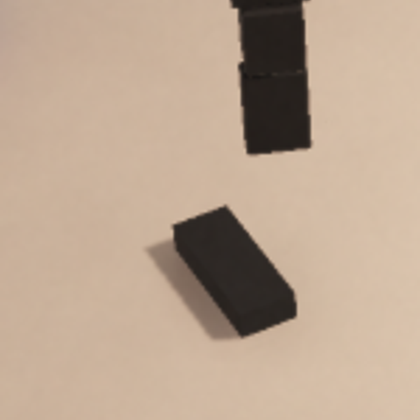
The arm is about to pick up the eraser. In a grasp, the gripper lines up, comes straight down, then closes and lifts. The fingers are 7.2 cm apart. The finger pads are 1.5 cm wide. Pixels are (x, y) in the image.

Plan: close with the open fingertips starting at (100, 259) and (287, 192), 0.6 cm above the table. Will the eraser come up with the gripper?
Yes
